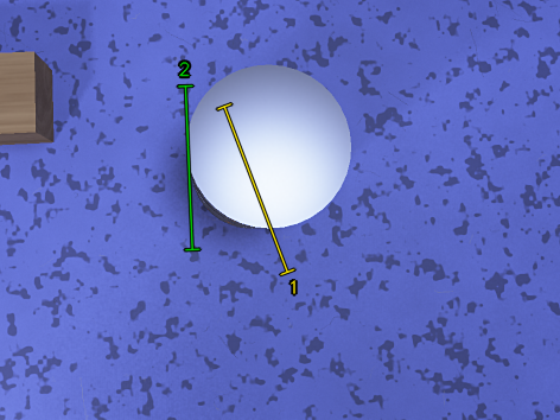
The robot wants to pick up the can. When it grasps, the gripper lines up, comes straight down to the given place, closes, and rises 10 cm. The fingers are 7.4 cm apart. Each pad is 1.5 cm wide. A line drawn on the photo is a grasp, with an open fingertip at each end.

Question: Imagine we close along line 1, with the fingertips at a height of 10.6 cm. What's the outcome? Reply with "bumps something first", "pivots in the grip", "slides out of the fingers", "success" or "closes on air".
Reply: bumps something first
